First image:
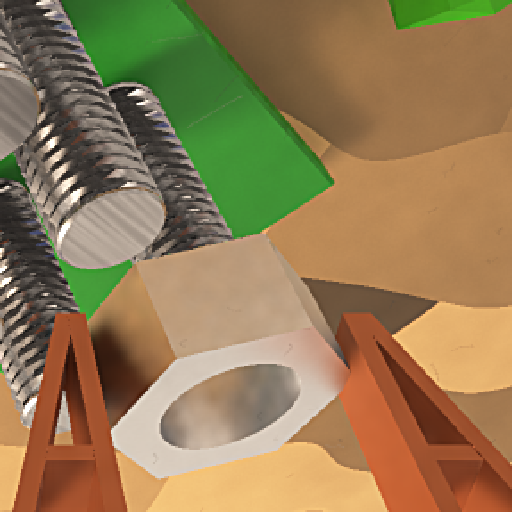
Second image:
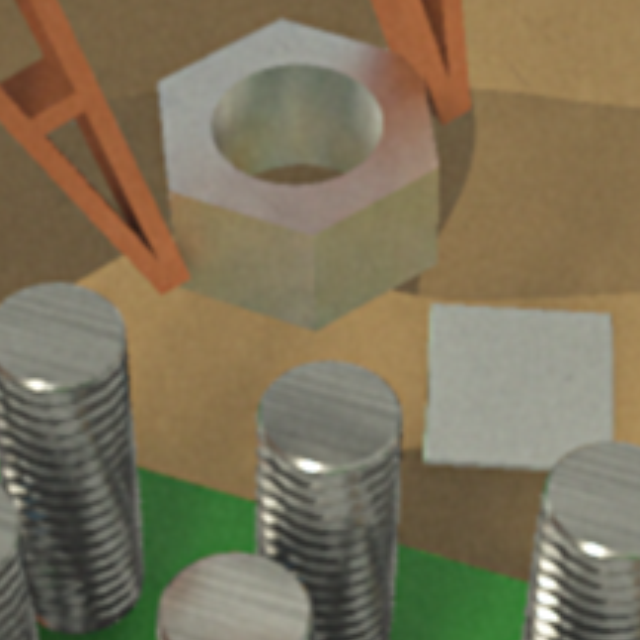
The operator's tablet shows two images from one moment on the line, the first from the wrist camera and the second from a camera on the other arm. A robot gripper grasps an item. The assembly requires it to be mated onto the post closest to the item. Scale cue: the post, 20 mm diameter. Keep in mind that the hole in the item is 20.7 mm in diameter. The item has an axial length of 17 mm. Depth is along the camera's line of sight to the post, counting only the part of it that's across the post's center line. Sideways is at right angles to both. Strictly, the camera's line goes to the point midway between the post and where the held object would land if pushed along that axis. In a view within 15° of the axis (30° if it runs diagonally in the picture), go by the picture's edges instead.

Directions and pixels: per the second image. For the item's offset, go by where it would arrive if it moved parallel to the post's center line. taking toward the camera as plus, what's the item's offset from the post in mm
-8.8 mm
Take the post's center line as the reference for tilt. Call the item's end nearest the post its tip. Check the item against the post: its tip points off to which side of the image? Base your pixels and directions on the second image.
Right
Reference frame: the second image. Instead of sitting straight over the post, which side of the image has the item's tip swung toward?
Right
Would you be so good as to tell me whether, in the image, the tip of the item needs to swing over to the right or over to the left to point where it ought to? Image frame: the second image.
It needs to swing 2° over to the left.
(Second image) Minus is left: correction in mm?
4.3 mm
